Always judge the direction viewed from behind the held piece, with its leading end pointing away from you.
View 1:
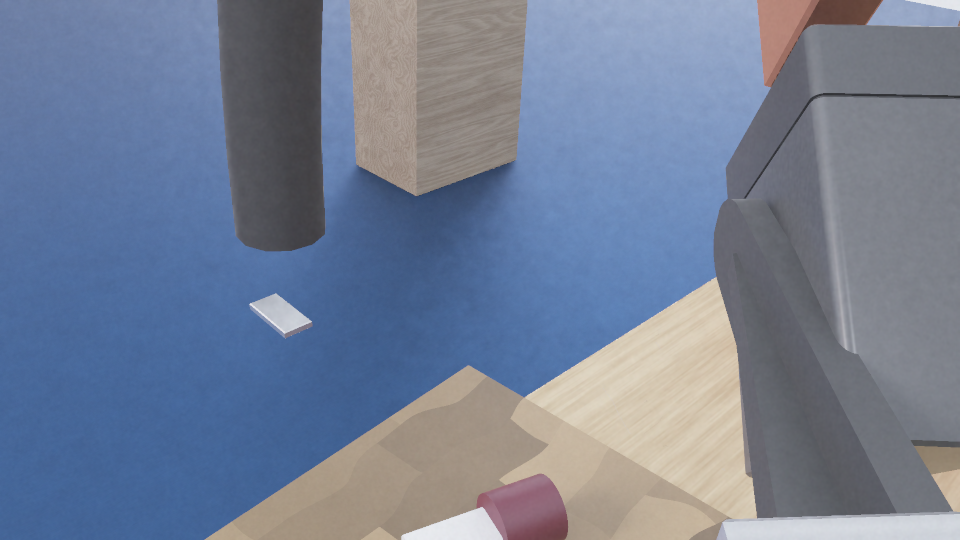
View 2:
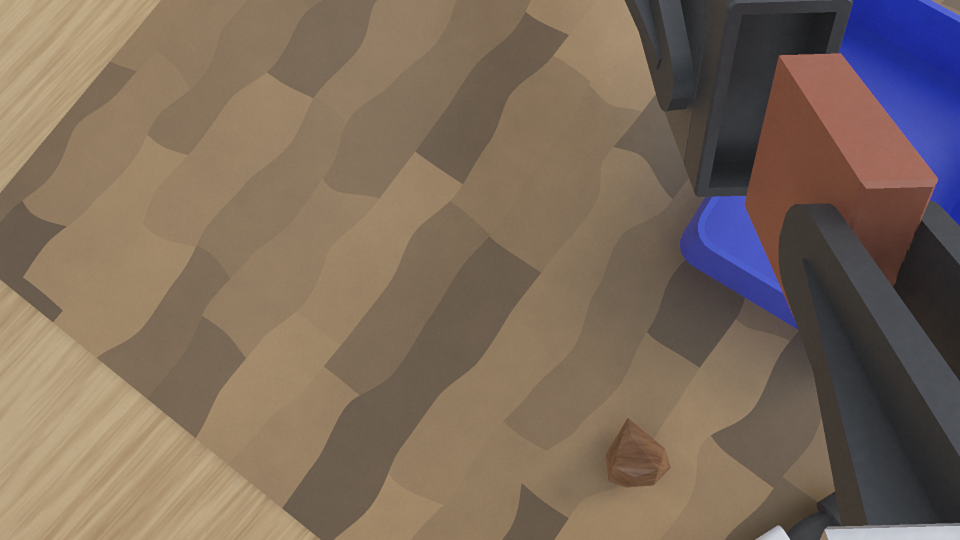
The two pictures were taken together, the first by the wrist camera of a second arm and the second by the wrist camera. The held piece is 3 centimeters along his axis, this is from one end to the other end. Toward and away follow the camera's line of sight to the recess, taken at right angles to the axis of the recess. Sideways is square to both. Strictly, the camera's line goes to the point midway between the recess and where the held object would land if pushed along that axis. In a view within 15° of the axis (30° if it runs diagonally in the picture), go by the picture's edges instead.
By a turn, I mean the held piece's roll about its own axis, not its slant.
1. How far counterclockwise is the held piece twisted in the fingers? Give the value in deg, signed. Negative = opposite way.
0
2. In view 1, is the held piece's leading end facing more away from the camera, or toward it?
toward
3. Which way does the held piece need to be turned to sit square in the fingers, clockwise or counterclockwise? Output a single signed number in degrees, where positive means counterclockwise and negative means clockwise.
0
